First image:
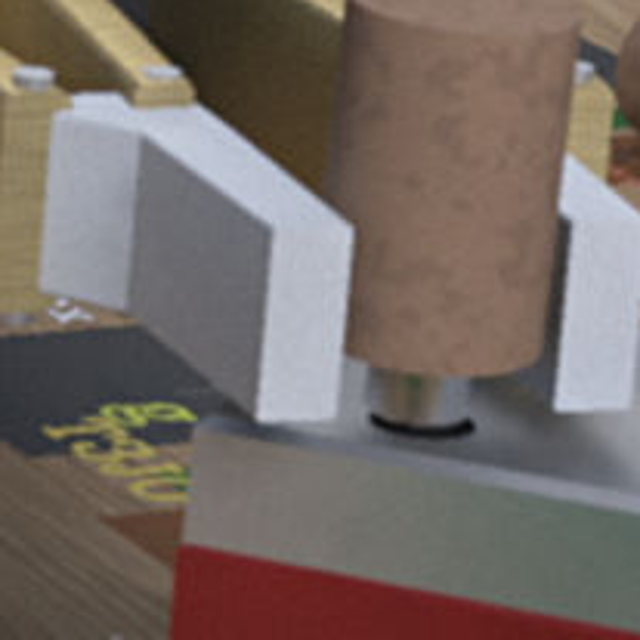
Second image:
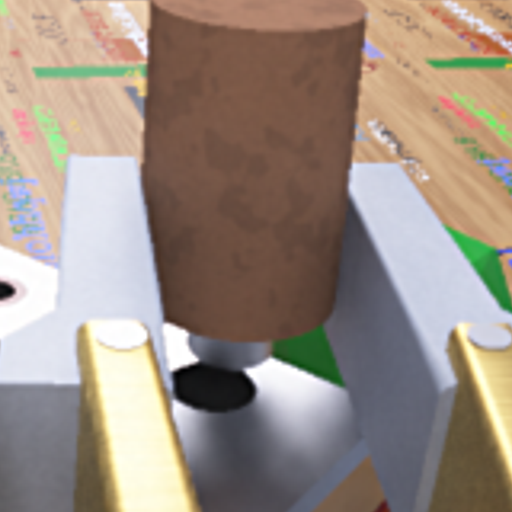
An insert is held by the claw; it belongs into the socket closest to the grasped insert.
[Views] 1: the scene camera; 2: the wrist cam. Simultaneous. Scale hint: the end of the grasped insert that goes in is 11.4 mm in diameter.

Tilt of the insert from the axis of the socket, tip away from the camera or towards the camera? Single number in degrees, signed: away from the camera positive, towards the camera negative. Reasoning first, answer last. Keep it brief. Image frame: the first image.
If it were straight, the insert would be seen about 72° from end-on
It's seen about 70° from end-on
Its rear end leans 72 - 70 = 2° towards the camera, so its tip points away from the camera
Answer: 2
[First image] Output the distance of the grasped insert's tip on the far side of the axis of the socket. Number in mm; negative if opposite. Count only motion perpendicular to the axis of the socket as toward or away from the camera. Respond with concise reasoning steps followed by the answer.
The first image: tip at (415, 407), socket at (422, 422)
The second image: tip at (229, 349), socket at (210, 385)
Let g be the gap along the axis, d the offset away from the first image's camera, and s the offset to the right in the first image
s ≈ -0.8 mm
In the first image it looks 1.5 mm out along the axis: 0.95 g + 0.31 d = 1.5
In the second image it looks 4.9 mm out along the axis: 0.84 g - 0.53 d + 0.13 s = 4.9
Solving: g = 3.1 mm, d = -4.6 mm
Answer: -4.6
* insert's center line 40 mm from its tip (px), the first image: (458, 52)
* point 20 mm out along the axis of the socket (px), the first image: (439, 244)
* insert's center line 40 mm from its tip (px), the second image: (255, 48)
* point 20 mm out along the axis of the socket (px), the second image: (226, 246)
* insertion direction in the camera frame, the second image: [-0.02, 0.92, 0.39]
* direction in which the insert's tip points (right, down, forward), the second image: [-0.01, 0.94, 0.35]
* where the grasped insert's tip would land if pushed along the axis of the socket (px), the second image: (227, 369)
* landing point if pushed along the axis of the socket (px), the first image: (413, 434)
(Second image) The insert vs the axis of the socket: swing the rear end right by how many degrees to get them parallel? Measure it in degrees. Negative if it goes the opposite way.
1
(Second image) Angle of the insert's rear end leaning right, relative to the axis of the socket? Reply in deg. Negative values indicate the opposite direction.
-1
